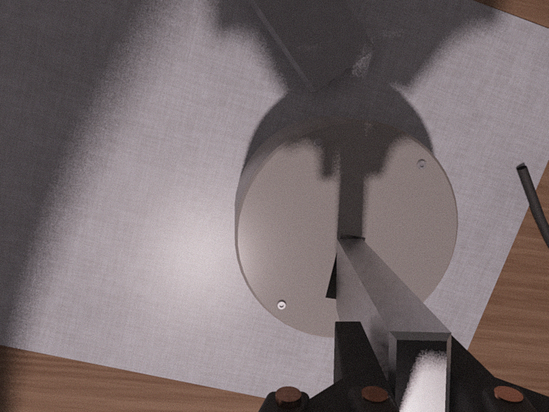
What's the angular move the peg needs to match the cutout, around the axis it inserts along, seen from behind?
12 degrees clockwise

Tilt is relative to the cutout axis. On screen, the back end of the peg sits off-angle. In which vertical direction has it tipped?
Up

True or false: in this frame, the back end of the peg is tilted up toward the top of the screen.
True

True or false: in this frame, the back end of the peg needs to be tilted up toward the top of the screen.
False

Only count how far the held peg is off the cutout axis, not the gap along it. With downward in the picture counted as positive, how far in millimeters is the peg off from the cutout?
+1.2 mm

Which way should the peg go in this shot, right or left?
It should go left.

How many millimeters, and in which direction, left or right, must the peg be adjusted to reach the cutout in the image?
1.0 mm, left

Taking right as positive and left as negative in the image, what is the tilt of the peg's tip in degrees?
9°

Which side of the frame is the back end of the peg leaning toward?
Left

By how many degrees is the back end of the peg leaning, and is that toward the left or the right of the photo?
9°, toward the left.
